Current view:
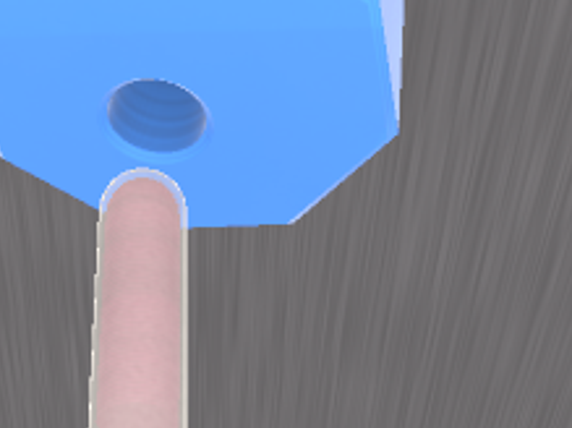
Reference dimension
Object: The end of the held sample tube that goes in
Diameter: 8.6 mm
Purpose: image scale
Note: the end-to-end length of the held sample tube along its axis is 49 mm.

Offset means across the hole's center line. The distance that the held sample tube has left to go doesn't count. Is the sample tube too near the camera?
Yes
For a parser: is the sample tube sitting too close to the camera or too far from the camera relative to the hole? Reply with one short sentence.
It is too close to the camera.
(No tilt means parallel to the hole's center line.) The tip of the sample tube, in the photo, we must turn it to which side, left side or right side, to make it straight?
right
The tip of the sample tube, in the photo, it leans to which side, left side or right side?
left
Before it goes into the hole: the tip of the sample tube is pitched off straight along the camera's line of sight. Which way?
Toward the lens
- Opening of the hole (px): (155, 122)
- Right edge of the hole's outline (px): (204, 133)
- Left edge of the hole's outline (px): (106, 112)
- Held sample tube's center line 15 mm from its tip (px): (140, 306)
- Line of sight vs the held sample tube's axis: 52°
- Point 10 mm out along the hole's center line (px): (140, 190)
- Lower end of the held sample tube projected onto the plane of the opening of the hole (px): (160, 102)
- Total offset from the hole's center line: 3.1 mm
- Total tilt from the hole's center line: 10°
